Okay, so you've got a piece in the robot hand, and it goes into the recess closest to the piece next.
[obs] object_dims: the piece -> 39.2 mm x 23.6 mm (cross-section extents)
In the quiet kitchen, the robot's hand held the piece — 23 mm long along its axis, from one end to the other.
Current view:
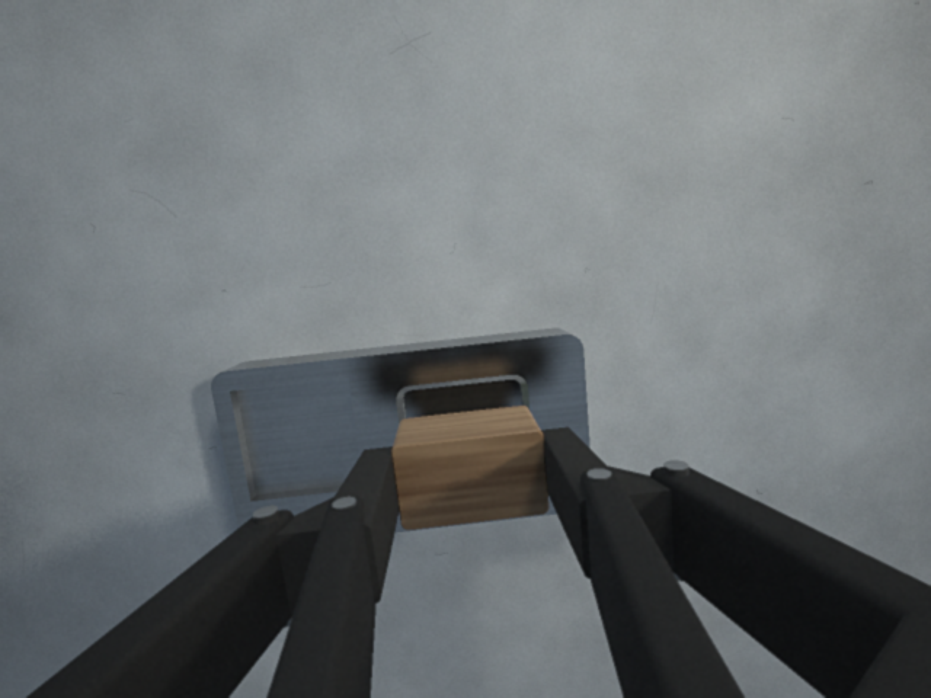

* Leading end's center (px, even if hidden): [467, 449]
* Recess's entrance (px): [465, 422]
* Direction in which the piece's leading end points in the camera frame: [-0.04, -0.17, 0.99]
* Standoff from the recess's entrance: 22.9 mm
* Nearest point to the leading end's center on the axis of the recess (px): [467, 445]
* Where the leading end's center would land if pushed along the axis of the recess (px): [465, 425]
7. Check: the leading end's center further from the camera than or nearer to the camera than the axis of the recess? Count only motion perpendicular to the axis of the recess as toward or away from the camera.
Further
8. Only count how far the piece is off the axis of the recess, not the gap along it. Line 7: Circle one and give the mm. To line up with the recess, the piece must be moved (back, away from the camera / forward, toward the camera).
Forward, toward the camera, 1.0 mm
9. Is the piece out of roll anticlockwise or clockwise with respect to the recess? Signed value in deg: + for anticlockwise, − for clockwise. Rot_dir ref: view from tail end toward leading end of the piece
0
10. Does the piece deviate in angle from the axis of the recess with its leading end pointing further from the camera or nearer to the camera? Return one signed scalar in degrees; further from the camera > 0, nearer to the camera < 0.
0
